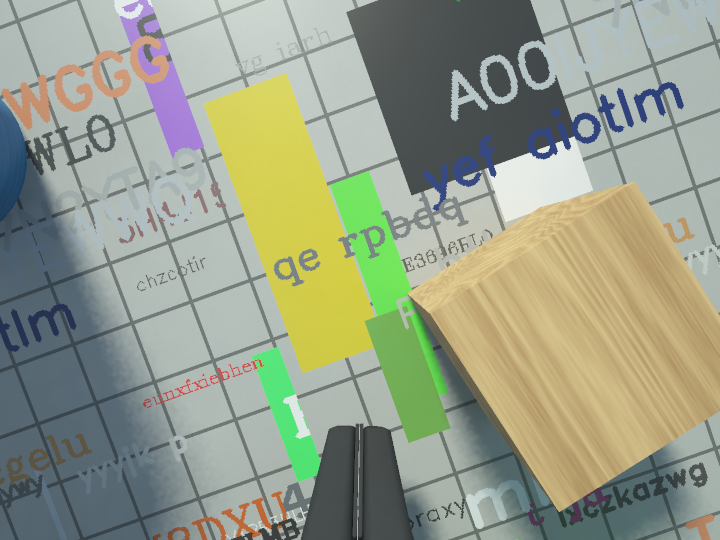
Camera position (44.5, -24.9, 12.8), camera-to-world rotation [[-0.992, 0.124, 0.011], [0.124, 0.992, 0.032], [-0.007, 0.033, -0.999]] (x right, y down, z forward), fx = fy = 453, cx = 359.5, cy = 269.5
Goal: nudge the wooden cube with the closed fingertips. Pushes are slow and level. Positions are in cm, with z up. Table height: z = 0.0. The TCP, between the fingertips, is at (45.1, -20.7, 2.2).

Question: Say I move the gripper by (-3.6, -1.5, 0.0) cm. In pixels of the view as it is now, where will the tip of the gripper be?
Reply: (504, 353)

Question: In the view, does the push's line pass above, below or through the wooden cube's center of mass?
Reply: Through it

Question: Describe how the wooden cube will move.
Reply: It slides along with almost no turn.

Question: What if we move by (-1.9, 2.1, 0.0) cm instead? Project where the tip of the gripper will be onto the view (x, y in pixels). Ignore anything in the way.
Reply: (450, 512)
